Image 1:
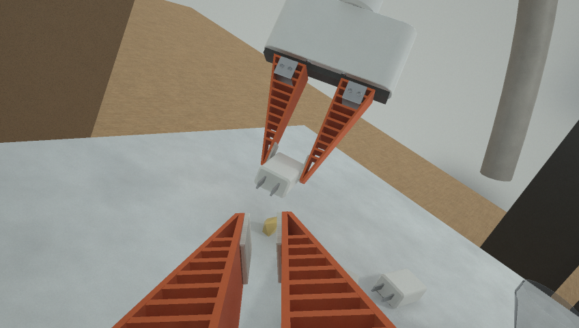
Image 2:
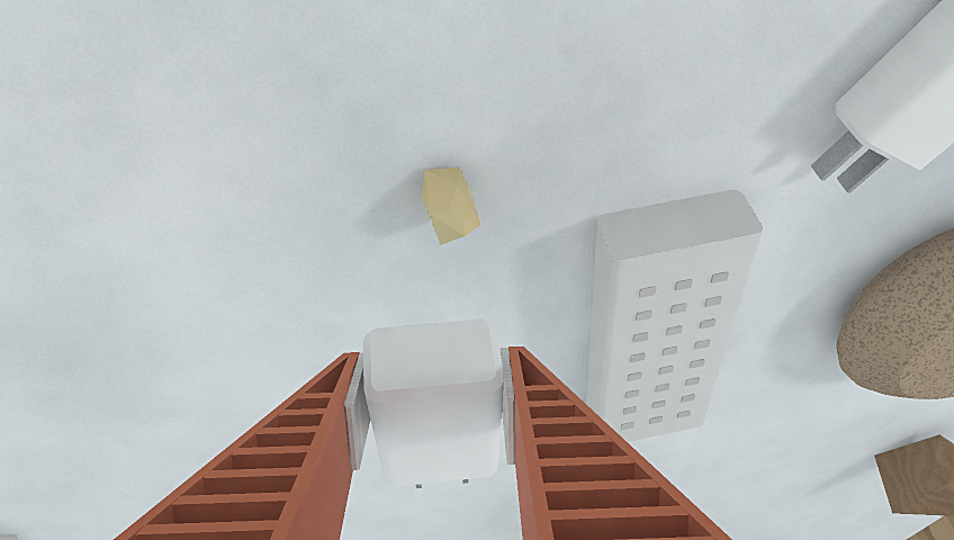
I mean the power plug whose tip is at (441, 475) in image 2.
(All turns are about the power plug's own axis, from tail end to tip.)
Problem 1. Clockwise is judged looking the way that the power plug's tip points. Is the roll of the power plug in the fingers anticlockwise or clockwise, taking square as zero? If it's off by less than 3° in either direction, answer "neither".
Anticlockwise

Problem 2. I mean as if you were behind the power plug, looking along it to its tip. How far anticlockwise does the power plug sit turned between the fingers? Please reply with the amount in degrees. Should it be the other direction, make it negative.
5

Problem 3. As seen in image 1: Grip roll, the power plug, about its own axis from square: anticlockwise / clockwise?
Clockwise

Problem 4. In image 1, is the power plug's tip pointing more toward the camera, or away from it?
Toward

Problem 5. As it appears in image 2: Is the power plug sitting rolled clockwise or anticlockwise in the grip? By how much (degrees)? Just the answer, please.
Anticlockwise, 5°

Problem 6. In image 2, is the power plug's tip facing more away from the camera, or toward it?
Away
